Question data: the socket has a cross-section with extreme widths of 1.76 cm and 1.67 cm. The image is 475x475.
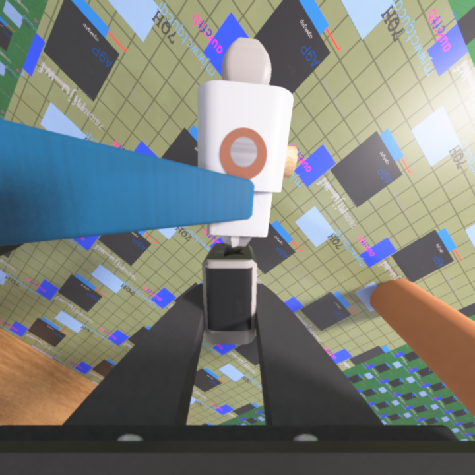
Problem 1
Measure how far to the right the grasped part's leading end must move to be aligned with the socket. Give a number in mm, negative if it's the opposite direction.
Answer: -2.6
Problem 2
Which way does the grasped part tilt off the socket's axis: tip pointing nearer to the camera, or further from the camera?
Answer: further
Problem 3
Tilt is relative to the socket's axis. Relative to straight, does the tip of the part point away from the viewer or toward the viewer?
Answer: away
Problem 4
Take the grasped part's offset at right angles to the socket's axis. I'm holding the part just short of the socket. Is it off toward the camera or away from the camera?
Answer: It's off toward the camera.
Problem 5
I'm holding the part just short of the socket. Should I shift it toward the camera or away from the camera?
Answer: I should shift it away from the camera.
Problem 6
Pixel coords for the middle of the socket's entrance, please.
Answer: (230, 251)
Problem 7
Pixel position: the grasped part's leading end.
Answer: (235, 243)
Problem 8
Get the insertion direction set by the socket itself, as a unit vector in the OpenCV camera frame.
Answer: [0.00, 0.98, 0.20]
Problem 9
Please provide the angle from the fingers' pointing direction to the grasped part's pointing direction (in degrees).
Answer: 89.9°
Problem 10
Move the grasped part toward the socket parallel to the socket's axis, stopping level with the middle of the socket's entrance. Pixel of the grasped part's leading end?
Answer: (235, 256)
